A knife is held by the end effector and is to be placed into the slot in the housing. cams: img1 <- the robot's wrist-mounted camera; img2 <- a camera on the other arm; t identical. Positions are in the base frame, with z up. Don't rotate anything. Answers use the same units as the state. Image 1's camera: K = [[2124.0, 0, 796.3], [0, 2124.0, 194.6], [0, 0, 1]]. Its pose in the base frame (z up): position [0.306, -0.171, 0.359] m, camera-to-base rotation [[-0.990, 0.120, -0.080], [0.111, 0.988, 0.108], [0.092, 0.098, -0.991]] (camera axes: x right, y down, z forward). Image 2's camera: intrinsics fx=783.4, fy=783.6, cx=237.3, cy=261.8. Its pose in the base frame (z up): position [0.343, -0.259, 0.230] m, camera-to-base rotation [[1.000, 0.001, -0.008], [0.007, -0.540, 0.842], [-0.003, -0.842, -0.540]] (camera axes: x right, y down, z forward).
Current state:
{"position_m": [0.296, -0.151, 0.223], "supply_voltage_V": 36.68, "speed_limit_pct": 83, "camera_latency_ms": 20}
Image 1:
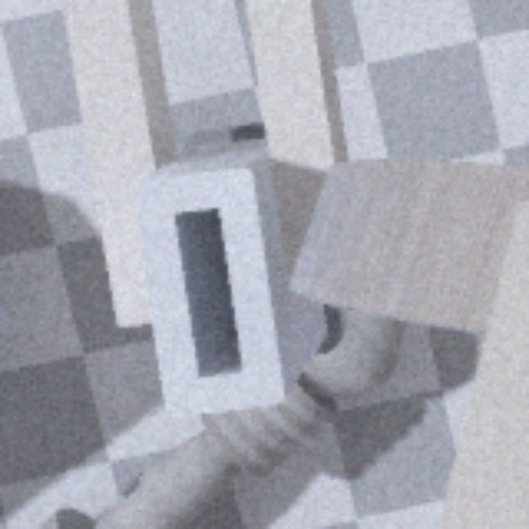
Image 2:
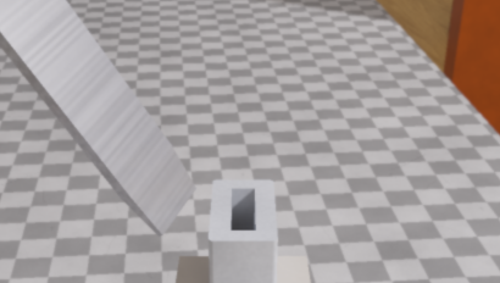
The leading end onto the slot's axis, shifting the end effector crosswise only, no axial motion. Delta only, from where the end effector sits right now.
[0.010, 0.005, 0.000]
